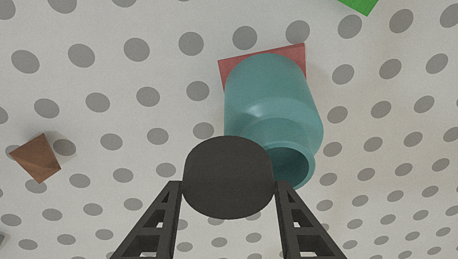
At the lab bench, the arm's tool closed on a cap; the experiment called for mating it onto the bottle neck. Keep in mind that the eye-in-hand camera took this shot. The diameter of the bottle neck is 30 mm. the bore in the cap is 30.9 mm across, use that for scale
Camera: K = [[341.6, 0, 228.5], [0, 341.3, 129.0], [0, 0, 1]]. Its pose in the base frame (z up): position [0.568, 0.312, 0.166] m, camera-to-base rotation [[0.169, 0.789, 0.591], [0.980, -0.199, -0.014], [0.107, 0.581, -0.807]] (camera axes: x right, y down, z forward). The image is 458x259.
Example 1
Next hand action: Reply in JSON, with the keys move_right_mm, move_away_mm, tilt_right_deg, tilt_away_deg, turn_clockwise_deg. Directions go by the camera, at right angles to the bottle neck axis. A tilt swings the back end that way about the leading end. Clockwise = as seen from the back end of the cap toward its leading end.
{"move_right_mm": 20.4, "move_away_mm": 2.8, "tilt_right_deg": 0, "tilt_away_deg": 0, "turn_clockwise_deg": 0}
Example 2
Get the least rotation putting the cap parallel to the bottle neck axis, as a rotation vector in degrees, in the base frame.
[0, 0, 0]
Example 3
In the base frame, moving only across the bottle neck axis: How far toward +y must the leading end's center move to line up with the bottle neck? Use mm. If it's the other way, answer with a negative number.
+20
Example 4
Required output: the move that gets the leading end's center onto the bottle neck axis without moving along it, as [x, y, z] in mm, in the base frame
[4.1, 20.0, 2.1]
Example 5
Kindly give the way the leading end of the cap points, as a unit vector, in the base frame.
[0.00, 0.11, -0.99]
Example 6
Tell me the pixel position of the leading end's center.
(228, 169)
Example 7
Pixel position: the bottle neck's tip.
(278, 170)
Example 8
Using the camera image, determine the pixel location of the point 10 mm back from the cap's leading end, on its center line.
(228, 187)
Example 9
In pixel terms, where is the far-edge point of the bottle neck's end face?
(279, 194)
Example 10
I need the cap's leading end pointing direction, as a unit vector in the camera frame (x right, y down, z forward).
[0.00, -0.60, 0.80]
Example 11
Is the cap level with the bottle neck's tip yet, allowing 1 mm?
yes
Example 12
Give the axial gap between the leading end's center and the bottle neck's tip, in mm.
0 mm
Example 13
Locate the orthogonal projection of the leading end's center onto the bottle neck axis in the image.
(278, 170)
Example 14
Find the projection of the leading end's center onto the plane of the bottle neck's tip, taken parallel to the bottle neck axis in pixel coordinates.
(228, 169)
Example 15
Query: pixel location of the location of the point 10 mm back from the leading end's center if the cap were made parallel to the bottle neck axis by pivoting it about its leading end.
(228, 187)
